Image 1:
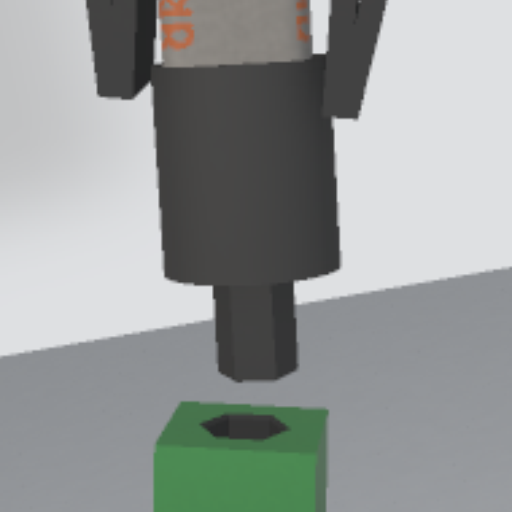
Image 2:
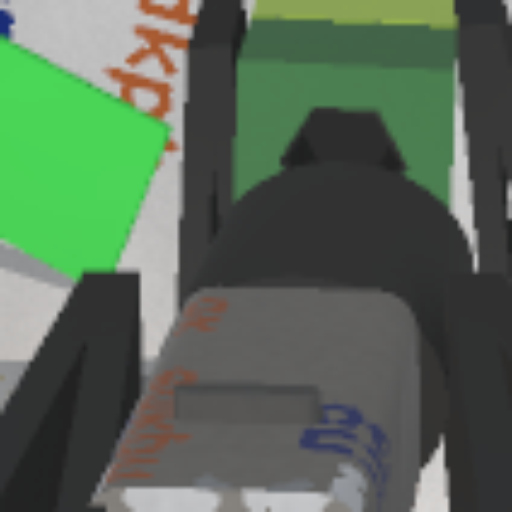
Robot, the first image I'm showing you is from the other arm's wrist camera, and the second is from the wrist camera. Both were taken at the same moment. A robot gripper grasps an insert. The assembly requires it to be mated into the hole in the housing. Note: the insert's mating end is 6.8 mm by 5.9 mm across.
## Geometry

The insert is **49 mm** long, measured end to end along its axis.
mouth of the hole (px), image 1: x=244, y=426
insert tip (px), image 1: x=258, y=372
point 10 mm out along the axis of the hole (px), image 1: x=246, y=311
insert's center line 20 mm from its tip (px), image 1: x=244, y=137
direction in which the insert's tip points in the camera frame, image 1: [0.06, 0.99, 0.09]
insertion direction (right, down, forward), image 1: [-0.01, 0.99, 0.10]
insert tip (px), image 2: x=359, y=215
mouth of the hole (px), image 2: x=343, y=164
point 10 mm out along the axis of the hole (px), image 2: x=335, y=220
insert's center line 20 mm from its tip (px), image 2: x=316, y=346
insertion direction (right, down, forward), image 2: [0.06, -0.10, 0.99]
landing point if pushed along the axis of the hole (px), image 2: x=363, y=185
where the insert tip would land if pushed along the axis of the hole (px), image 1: x=257, y=431
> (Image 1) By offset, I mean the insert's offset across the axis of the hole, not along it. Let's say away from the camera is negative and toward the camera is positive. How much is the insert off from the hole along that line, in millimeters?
+1.4 mm
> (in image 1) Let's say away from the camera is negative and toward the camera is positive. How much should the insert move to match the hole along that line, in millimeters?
-1.4 mm
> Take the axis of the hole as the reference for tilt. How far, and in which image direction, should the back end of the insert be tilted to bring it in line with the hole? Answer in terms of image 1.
4° to the right
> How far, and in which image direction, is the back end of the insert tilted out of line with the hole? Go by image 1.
4° to the left
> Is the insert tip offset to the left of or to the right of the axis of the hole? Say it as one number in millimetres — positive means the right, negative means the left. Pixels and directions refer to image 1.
1.1
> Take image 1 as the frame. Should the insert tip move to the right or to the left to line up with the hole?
left
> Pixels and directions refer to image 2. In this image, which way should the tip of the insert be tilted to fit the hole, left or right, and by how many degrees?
Left, 4 degrees
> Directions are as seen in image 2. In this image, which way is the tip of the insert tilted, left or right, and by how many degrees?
Right, 4 degrees
